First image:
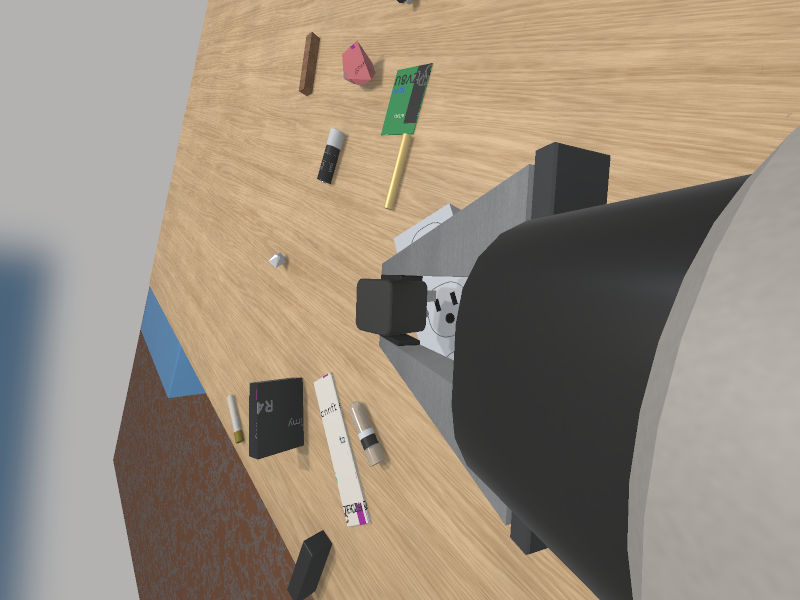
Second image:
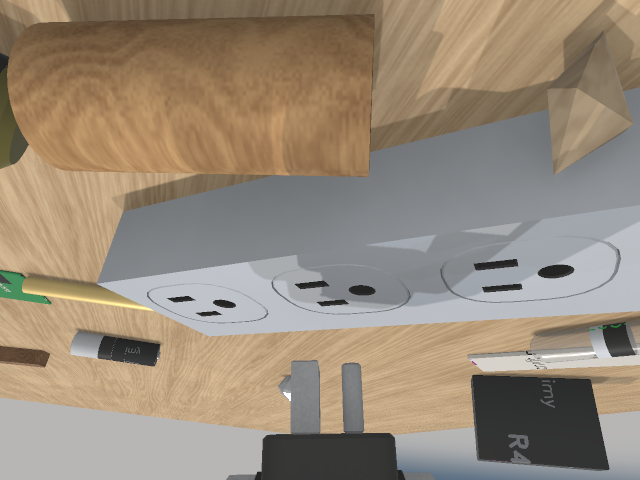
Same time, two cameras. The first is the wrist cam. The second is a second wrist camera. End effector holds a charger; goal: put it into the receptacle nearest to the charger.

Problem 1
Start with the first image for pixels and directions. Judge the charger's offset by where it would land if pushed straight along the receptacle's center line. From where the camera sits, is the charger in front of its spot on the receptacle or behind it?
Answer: behind
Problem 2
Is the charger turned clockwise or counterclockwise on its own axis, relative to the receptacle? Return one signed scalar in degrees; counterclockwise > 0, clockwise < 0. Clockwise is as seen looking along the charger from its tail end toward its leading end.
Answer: -25
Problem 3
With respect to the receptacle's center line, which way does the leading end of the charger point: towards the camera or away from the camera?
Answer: Towards
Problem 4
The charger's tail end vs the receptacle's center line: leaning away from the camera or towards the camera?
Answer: Away
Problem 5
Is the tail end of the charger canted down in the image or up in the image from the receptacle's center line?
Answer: Down
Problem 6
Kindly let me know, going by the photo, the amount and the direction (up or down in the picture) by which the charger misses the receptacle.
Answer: Up, 2.1 mm
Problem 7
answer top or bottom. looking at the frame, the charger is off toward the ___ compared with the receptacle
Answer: top
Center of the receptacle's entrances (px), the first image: [447, 309]
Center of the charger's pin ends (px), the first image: [426, 303]
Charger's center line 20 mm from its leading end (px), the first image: [403, 304]
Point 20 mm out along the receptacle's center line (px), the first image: [429, 307]
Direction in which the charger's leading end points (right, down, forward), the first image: [0.71, -0.02, 0.70]
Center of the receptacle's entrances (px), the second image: [340, 292]
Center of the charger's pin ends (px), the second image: [327, 364]
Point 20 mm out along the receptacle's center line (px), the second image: [335, 372]
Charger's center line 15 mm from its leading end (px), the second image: [328, 430]
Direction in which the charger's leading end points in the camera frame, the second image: [-0.01, -0.91, 0.41]
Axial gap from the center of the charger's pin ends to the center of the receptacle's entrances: 17.4 mm
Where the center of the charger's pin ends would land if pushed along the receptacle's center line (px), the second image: [332, 297]
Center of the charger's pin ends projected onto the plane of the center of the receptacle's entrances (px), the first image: [442, 305]
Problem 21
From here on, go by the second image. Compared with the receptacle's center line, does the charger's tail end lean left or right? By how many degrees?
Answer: 6 degrees right
